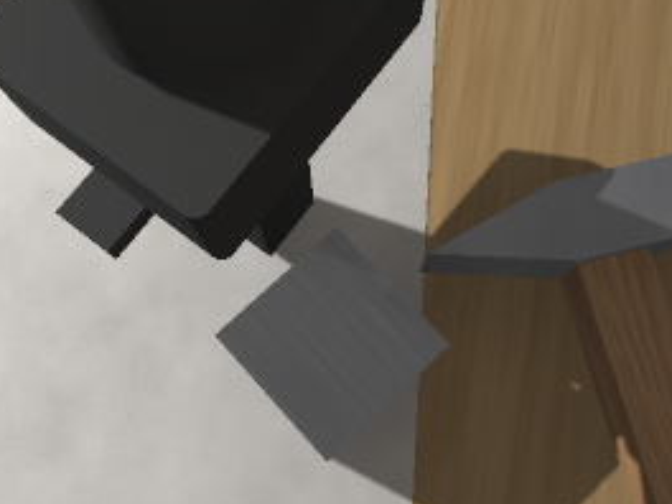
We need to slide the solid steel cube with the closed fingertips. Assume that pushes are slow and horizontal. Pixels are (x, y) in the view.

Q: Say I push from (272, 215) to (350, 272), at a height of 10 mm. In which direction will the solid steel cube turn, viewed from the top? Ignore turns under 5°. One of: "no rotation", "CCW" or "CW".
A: CW
